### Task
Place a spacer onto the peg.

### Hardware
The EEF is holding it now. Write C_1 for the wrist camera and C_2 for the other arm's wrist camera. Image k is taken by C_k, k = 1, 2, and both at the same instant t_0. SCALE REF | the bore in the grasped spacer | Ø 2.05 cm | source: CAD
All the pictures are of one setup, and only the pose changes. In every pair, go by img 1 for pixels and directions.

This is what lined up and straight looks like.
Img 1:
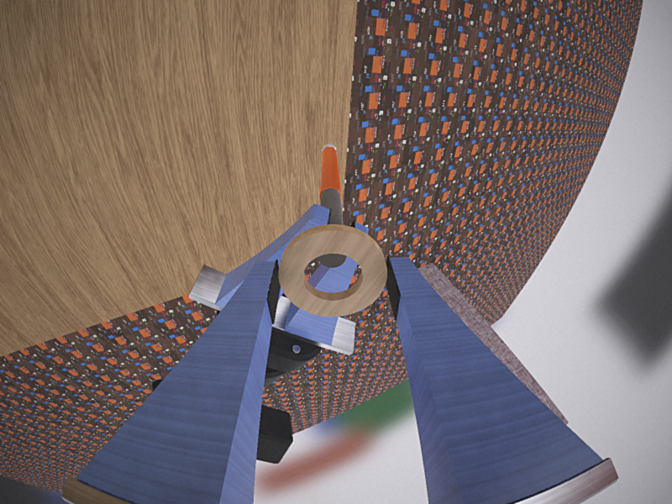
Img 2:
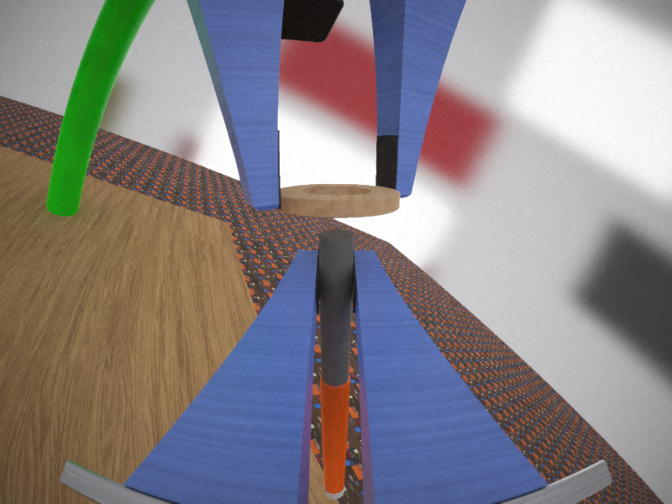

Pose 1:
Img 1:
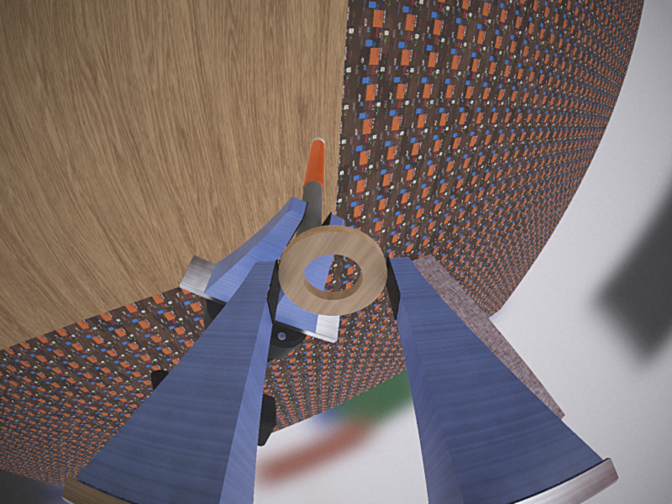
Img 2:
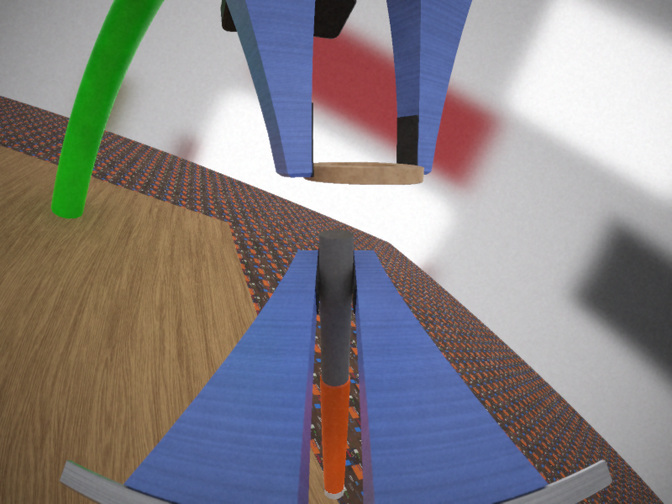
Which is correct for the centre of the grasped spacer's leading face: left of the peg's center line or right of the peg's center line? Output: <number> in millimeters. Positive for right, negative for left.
+9.8
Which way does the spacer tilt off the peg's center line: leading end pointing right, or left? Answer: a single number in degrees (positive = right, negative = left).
0
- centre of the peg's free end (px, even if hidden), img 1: [307, 246]
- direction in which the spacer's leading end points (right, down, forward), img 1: [-0.02, -0.57, 0.82]
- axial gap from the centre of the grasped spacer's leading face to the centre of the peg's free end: 16.8 mm

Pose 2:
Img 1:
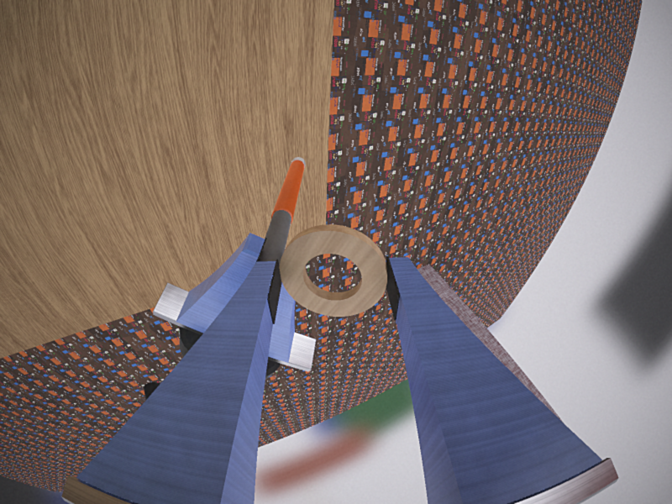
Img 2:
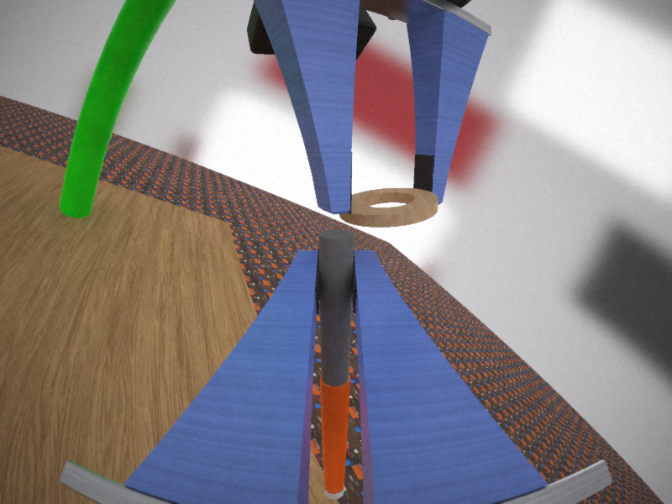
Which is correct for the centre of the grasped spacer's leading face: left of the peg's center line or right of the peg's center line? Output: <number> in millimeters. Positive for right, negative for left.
+25.2
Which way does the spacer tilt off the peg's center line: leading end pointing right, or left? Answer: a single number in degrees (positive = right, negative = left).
+9
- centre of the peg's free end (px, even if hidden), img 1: [263, 286]
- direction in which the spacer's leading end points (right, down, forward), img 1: [0.13, -0.55, 0.82]
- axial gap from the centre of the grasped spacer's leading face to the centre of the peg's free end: 3.4 mm

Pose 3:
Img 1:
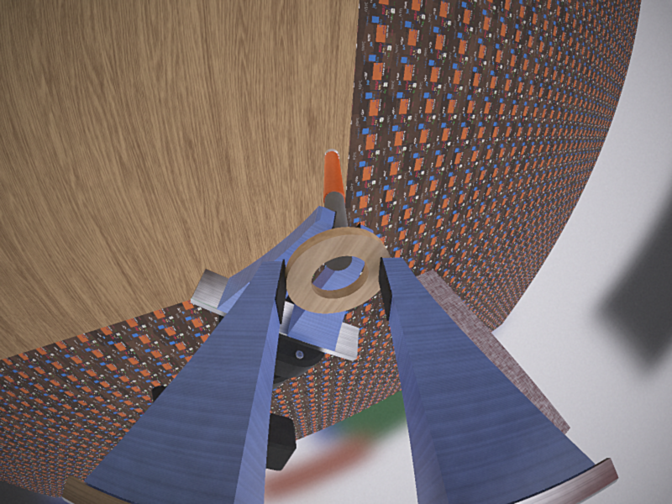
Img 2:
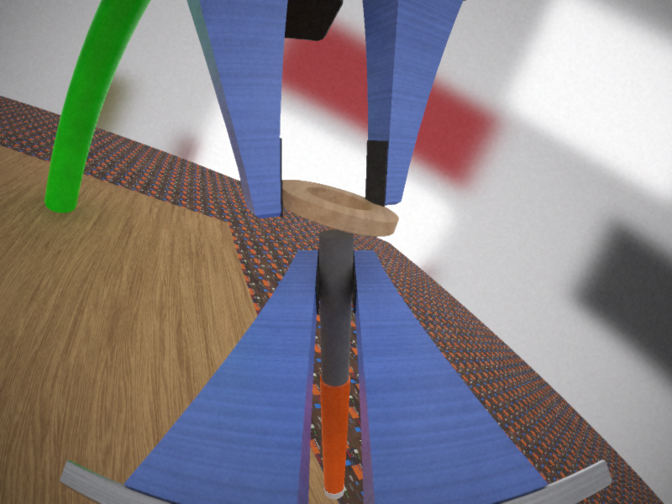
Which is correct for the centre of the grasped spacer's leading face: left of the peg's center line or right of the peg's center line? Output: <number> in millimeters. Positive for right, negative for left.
-0.5
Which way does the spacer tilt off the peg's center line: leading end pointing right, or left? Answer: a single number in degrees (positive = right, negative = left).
-13
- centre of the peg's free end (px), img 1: [337, 259]
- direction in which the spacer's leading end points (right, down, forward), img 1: [-0.26, -0.63, 0.73]
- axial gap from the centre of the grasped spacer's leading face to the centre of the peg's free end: 7.1 mm

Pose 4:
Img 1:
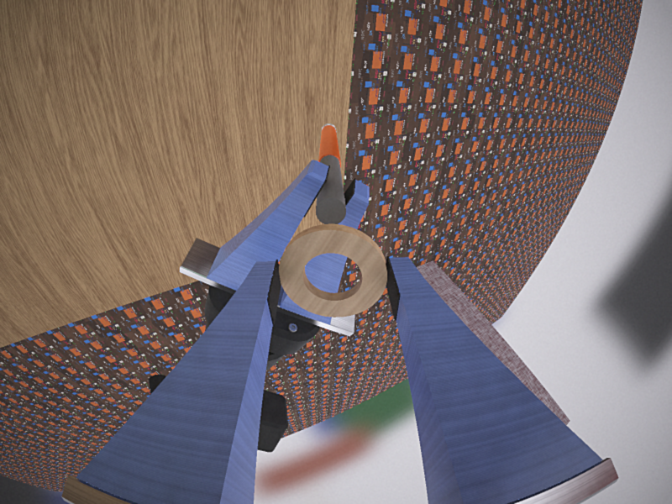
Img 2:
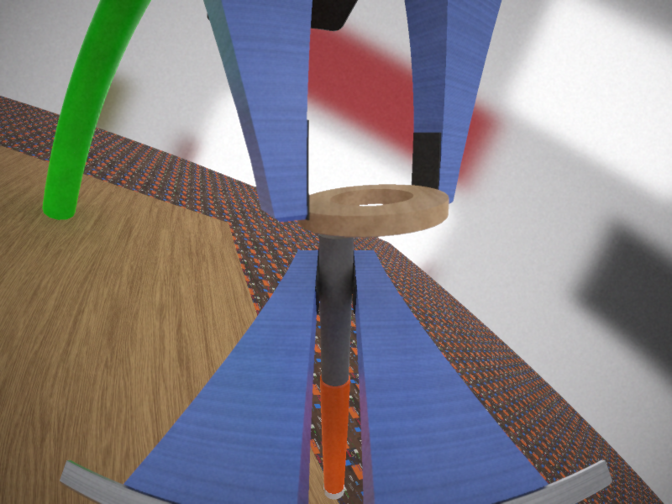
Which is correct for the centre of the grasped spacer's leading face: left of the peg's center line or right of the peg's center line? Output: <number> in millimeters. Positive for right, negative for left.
+0.2
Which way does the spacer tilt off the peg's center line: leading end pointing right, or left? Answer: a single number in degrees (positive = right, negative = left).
+6
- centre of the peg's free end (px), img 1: [330, 211]
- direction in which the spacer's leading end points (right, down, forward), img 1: [0.07, -0.54, 0.84]
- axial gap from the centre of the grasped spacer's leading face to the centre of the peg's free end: 9.9 mm

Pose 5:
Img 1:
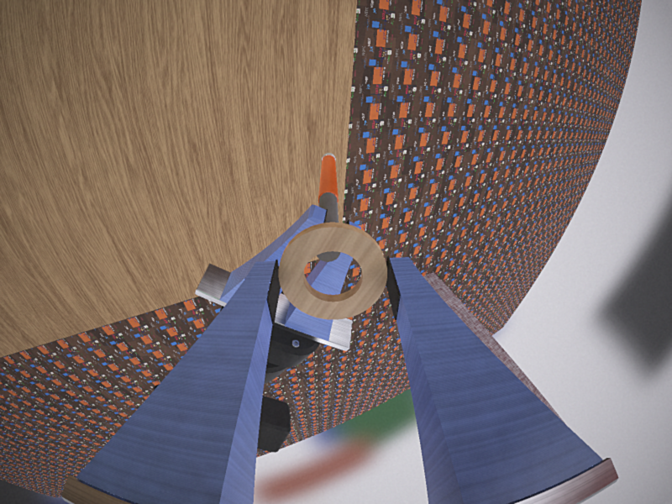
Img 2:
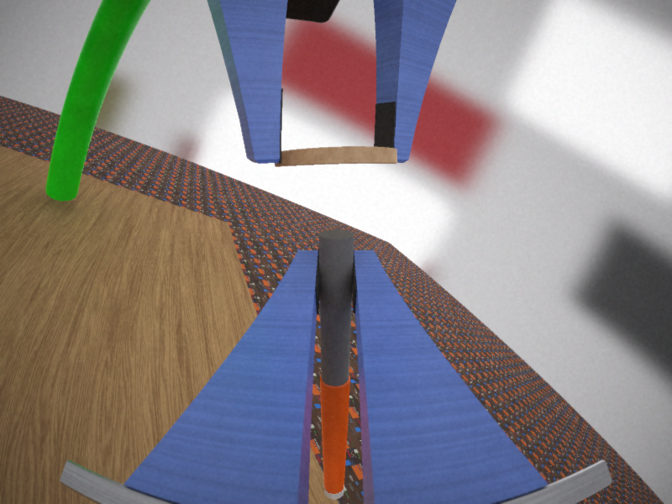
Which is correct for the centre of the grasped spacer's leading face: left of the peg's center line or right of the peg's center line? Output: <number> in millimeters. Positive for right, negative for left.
+1.8
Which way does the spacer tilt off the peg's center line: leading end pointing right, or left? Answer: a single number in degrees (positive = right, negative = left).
+1
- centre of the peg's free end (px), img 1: [327, 251]
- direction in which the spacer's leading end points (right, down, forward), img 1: [-0.01, -0.46, 0.89]
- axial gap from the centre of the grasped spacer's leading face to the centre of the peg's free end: 21.1 mm
